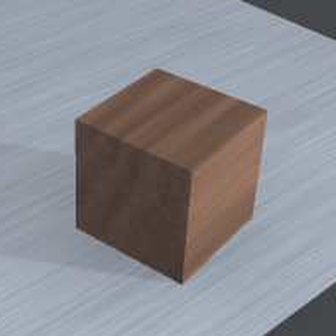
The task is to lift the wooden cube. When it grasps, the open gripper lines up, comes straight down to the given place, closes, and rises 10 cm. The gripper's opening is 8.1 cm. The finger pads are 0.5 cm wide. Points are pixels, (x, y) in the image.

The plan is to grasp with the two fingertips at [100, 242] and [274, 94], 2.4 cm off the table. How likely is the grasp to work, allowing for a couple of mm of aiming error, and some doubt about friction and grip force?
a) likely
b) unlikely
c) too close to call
a
